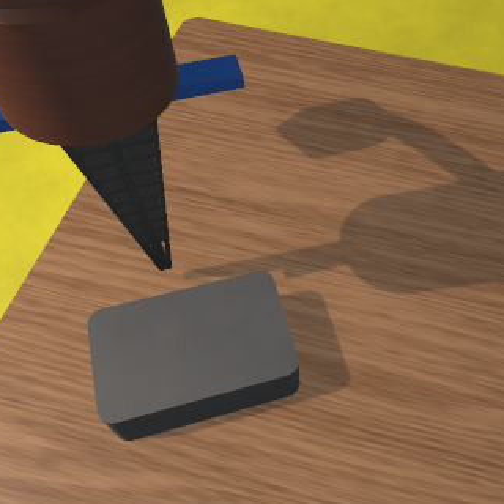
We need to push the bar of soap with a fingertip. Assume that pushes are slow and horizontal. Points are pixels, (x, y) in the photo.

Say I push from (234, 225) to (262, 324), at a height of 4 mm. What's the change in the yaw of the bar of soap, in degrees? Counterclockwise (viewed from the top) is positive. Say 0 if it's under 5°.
-17
